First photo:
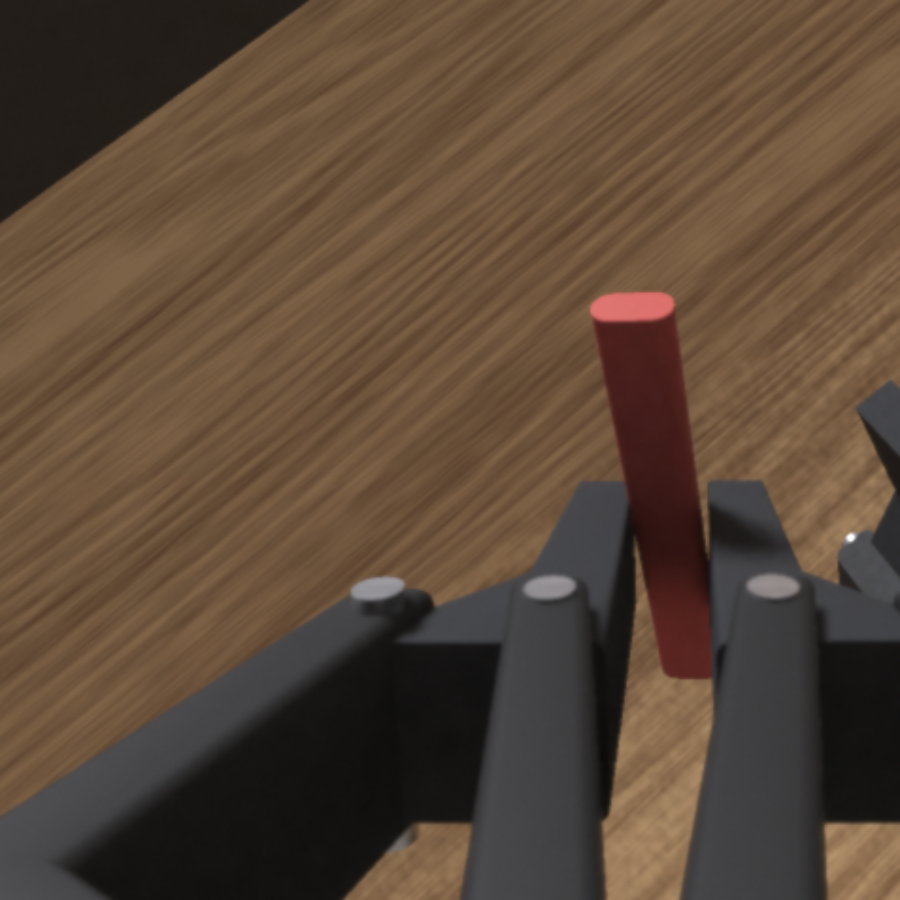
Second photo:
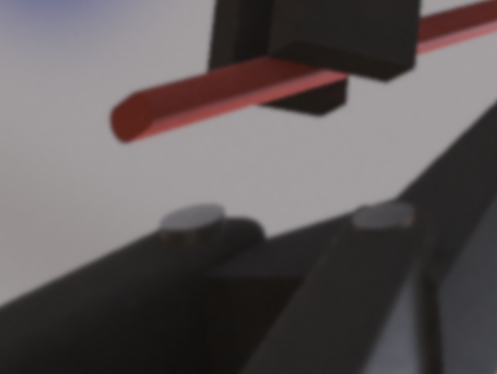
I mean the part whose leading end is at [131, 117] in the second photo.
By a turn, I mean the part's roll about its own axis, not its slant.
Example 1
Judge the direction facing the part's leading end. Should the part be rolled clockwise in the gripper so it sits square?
Yes
